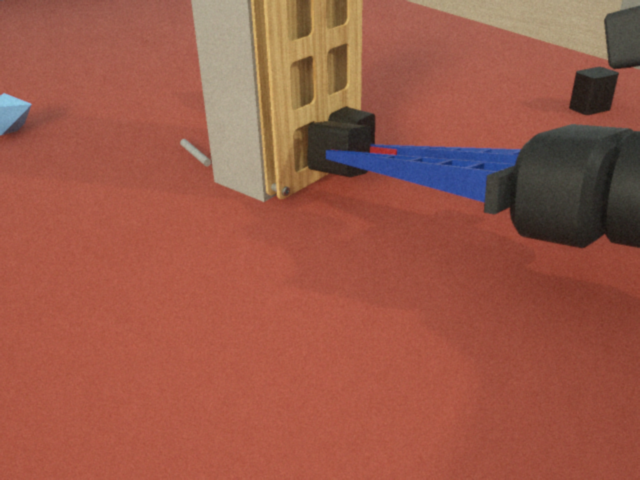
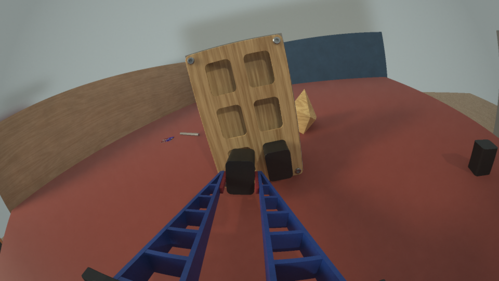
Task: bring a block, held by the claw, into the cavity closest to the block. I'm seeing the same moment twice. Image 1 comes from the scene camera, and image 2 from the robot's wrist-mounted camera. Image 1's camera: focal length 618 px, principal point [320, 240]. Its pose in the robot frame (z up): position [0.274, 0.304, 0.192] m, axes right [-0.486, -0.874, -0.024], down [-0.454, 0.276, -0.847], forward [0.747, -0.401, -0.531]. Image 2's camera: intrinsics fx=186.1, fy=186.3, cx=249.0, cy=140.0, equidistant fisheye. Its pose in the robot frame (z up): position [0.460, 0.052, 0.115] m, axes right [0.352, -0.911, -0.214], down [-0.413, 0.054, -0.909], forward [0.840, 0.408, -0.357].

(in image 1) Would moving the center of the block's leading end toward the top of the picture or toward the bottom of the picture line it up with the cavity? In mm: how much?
down, 4 mm

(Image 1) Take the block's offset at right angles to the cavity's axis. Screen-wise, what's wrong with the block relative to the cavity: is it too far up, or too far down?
It's too far up on the screen.

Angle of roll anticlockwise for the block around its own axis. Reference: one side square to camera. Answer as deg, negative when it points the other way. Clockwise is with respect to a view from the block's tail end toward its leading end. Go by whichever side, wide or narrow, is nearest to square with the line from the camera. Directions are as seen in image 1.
12

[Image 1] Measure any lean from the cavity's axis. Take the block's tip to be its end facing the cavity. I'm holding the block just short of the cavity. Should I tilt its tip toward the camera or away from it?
Toward the camera.

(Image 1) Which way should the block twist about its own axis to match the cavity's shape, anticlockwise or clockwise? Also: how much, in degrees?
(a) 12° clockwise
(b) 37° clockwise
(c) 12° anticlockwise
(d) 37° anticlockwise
c

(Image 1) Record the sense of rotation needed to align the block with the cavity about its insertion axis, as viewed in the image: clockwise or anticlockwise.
anticlockwise

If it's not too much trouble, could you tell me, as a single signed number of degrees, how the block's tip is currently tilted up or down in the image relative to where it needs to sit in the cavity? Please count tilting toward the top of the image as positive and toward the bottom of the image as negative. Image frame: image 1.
-6°

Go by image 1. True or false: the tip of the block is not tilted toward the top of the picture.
True
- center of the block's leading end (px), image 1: [319, 145]
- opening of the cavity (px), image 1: [305, 147]
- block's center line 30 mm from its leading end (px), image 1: [356, 151]
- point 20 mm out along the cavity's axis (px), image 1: [329, 154]
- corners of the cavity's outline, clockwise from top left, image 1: [292, 130], [316, 119], [318, 162], [295, 174]
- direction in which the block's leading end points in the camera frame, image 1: [-0.75, -0.22, 0.62]
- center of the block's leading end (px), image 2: [242, 163]
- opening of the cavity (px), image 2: [242, 162]
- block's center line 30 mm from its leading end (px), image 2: [240, 177]
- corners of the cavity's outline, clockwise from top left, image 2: [226, 150], [250, 146], [256, 172], [234, 176]
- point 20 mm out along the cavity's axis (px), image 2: [241, 172]
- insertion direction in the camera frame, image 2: [0.00, -0.37, 0.93]
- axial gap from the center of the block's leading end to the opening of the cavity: 10 mm
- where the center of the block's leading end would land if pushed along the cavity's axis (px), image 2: [243, 158]
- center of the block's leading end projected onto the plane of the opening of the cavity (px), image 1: [307, 141]

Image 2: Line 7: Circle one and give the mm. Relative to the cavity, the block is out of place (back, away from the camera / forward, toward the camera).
Forward, toward the camera, 4 mm

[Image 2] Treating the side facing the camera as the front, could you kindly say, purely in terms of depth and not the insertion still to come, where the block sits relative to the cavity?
In front of it
